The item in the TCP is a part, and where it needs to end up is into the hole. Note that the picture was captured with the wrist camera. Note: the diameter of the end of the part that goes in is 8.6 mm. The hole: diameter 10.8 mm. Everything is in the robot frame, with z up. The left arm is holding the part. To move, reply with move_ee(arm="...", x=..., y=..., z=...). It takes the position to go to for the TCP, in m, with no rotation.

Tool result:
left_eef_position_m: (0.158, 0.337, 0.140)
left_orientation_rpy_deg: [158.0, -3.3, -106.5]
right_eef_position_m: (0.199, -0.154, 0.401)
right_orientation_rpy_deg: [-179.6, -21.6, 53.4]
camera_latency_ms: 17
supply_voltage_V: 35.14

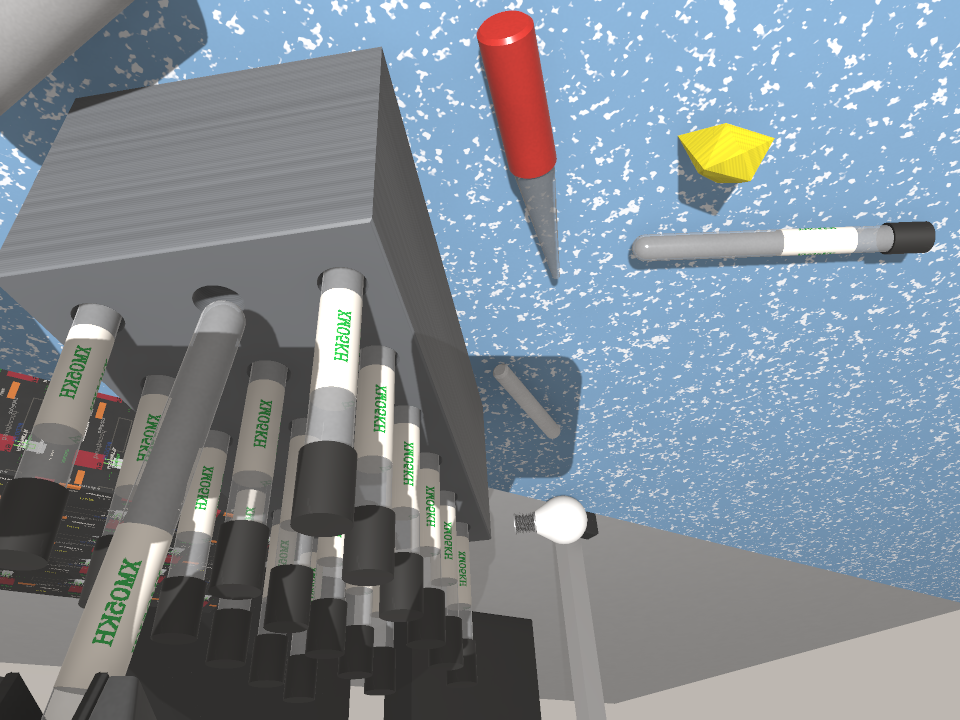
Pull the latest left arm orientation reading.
[158.0, -3.3, -106.5]
